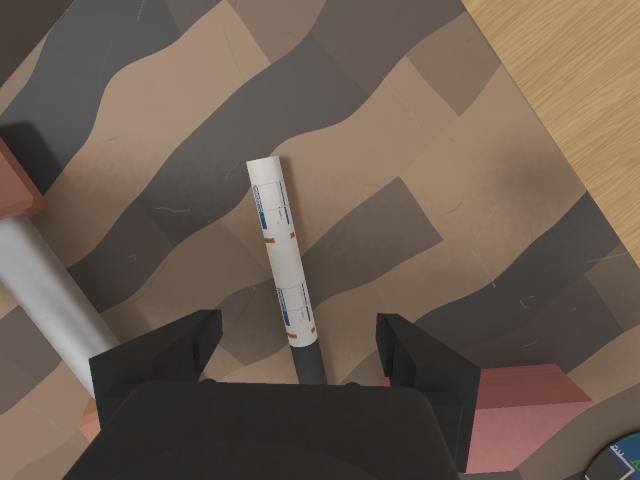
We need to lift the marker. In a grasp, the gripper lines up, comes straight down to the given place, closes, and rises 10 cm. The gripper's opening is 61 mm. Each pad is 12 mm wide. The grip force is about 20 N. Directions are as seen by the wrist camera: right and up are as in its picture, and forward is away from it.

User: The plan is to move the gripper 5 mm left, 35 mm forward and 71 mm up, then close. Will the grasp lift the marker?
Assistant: Yes

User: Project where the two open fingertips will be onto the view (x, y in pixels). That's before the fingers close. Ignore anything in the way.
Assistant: (232, 163) and (355, 165)

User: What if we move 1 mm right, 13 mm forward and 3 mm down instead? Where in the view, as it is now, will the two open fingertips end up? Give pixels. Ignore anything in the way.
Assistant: (233, 322) and (373, 326)

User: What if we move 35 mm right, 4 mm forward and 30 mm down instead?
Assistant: (311, 393) and (461, 397)
